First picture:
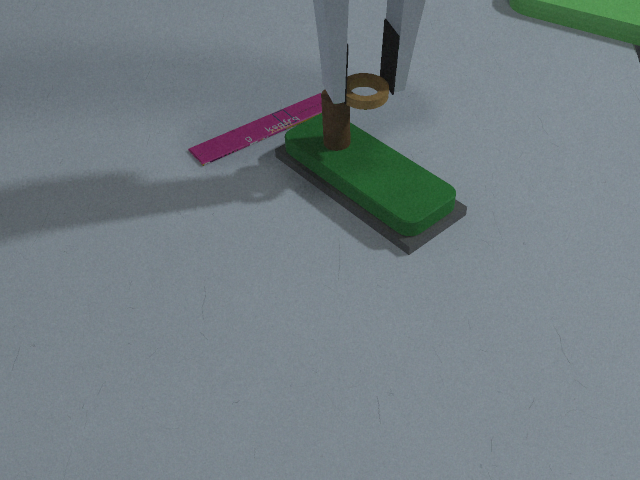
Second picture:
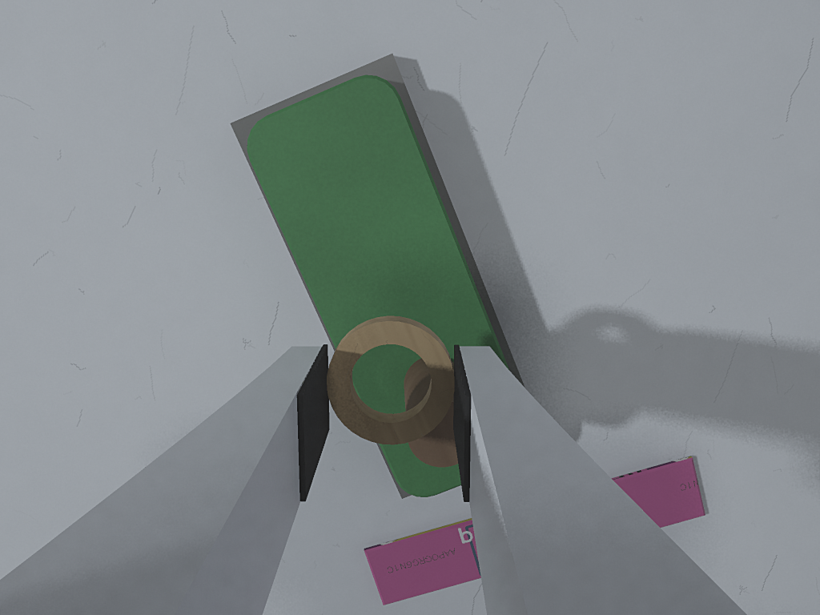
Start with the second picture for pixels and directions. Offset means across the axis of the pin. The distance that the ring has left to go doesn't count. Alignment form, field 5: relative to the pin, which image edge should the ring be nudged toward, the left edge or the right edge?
Right edge
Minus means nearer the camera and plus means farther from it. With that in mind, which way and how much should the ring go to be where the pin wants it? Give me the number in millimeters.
+15.0 mm
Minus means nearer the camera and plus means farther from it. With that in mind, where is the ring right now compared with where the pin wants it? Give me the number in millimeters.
-15.0 mm
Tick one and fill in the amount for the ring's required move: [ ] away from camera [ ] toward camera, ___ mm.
Away from camera, 15.0 mm
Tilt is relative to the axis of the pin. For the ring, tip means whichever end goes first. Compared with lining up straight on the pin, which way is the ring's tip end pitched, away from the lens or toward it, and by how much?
Away from the lens, 3°
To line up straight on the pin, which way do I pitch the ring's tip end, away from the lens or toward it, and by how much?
Toward the lens, 3°
